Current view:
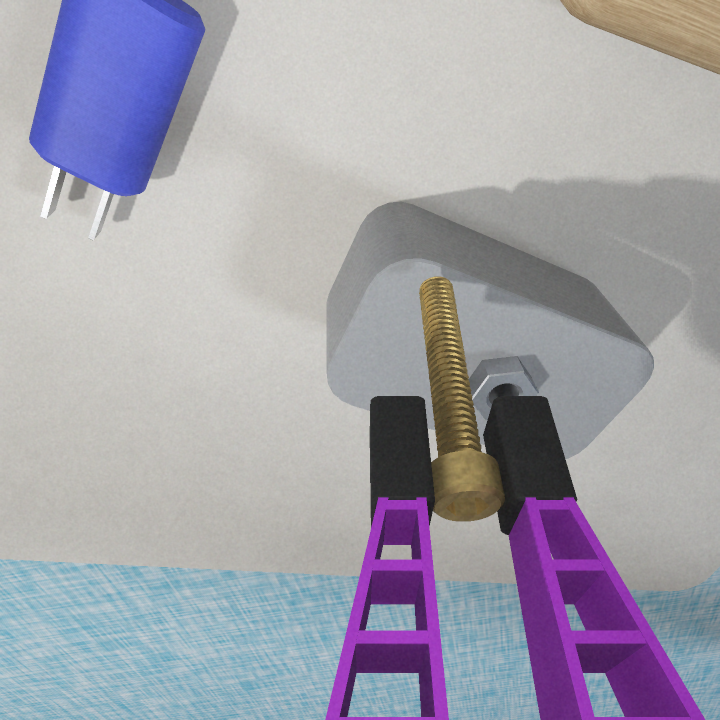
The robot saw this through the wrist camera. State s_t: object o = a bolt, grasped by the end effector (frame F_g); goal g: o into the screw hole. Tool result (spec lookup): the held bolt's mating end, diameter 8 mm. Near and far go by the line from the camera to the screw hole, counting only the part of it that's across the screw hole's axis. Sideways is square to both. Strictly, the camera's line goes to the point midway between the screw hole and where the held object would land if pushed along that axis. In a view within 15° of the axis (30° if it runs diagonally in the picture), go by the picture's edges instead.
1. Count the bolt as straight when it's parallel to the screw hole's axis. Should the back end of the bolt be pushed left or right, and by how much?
Right, 7°

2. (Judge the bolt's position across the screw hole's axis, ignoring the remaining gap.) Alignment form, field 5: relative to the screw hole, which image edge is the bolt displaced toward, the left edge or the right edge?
Left edge

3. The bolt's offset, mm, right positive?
-6.3 mm

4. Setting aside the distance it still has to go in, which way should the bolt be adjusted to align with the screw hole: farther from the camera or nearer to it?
Farther

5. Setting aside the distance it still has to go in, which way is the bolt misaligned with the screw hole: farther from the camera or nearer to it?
Nearer

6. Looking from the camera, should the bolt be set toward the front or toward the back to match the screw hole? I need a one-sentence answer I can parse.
It should be set toward the back.

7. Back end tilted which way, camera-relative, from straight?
Away from the camera.
